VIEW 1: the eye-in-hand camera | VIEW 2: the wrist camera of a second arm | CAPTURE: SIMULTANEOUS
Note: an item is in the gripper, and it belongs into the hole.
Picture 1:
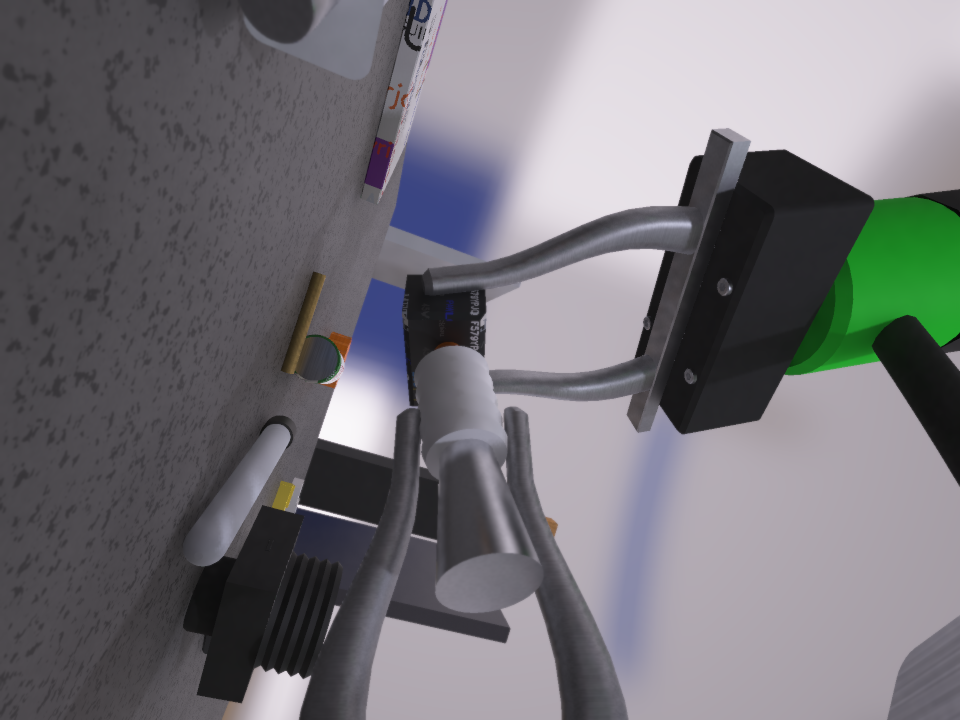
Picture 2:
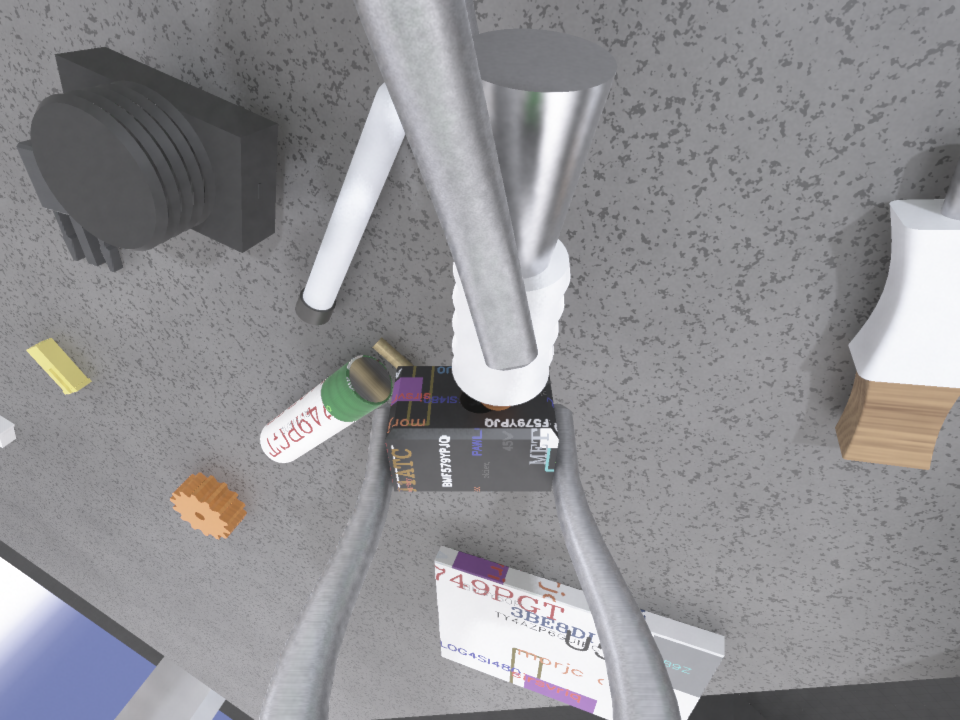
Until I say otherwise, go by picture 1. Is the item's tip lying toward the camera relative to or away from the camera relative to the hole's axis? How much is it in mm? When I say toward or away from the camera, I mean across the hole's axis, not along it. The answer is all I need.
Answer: 3.6 mm toward

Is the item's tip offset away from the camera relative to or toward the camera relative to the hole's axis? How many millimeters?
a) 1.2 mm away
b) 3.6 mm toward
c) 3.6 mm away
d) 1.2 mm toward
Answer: b

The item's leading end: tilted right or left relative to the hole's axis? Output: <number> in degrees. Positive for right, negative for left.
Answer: -7

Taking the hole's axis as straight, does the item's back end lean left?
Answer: no
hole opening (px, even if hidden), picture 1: [447, 361]
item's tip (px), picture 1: [447, 353]
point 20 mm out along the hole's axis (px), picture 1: [445, 415]
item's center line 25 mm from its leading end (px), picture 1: [459, 418]
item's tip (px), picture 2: [497, 395]
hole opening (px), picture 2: [480, 397]
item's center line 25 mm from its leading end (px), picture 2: [507, 309]
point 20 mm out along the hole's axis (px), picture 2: [480, 322]
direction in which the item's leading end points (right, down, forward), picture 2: [-0.05, 0.65, 0.76]
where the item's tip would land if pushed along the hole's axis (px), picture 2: [497, 397]
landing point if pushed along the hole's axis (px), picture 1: [447, 351]
